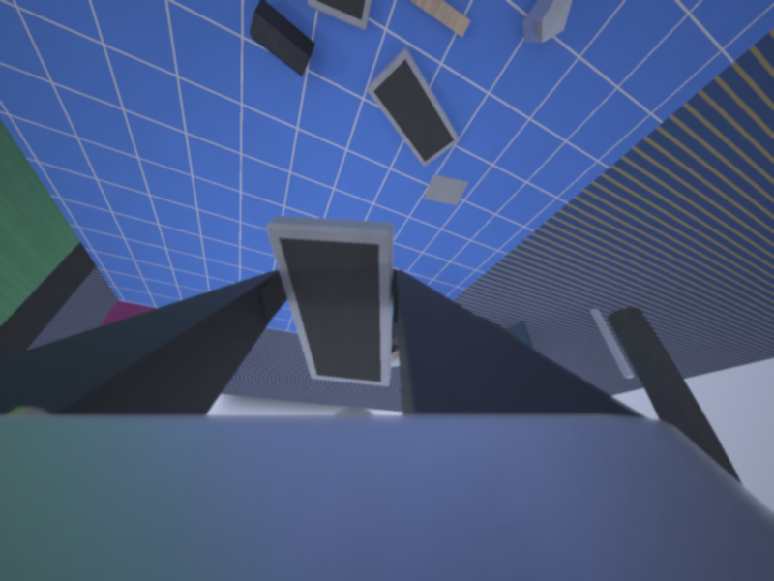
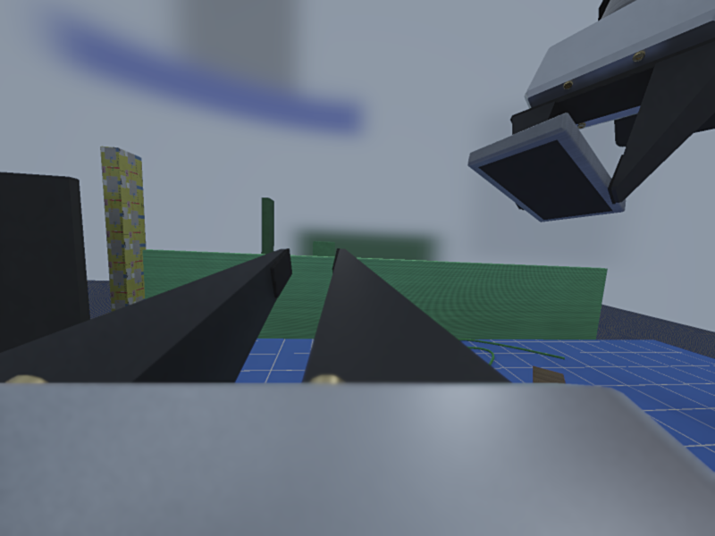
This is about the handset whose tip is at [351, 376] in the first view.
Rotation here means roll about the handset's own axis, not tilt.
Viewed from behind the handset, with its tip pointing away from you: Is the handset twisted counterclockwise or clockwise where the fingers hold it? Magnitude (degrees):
Clockwise, 6.7°
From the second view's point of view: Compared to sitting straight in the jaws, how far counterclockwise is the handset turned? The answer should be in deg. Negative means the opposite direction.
+6.7
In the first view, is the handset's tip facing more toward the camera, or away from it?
Away
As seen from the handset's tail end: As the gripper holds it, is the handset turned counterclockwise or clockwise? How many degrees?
Clockwise, 6.7°
